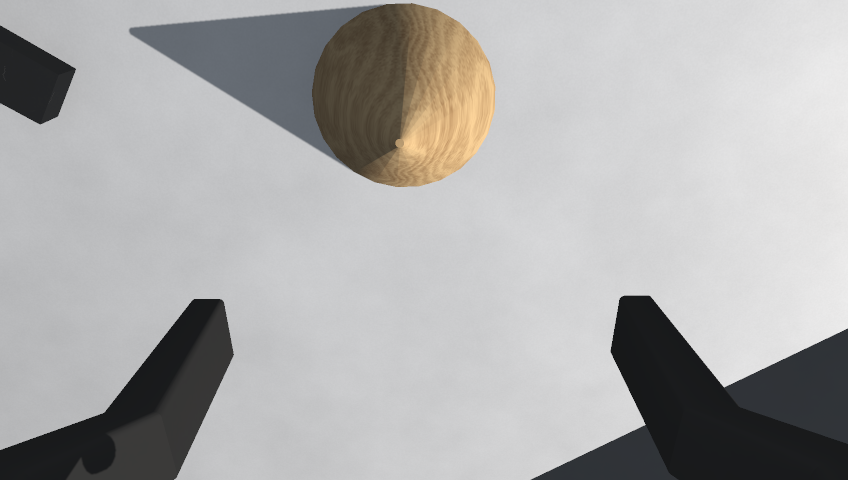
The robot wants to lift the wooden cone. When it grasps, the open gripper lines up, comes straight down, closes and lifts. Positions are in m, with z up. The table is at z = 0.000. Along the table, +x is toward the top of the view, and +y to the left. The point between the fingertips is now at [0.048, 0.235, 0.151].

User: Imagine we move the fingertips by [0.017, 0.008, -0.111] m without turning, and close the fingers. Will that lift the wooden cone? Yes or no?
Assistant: No

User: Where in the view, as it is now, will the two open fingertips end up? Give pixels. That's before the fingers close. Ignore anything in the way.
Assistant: [298, 87] and [495, 85]

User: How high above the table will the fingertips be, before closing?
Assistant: 0.040 m

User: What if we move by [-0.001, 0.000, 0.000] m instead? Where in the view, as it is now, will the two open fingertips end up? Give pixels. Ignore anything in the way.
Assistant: [231, 334] and [615, 330]

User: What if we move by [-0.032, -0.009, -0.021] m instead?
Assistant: [319, 391] and [606, 388]

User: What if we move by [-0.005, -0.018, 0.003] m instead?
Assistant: [340, 364] and [727, 361]
